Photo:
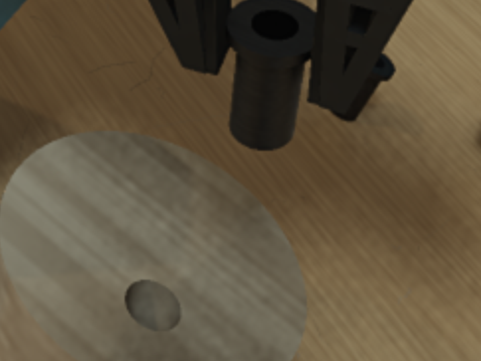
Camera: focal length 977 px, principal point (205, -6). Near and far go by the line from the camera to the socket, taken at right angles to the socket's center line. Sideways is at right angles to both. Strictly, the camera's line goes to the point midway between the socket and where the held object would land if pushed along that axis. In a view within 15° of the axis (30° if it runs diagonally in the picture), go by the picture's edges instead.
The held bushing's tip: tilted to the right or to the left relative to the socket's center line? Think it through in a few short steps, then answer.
Tip at (261, 126)
20 mm back along its center line: (274, 26)
If it were straight, that would be at (321, 28)
The difference has a component of 40.4 px to the left
At about 7.05 px/mm, that's 40.4 / 7.05 = 5.7 mm
Its upper end leans asin(5.7 / 20) = 17° that way, so its tip points to the right
Answer: Right
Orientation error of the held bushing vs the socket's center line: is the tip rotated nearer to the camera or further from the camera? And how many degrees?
Further, 13 deg
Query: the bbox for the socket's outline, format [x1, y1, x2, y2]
[124, 279, 181, 331]
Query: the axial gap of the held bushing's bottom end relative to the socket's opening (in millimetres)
44.6 mm
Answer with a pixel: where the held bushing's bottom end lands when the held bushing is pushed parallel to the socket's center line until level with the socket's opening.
(152, 305)
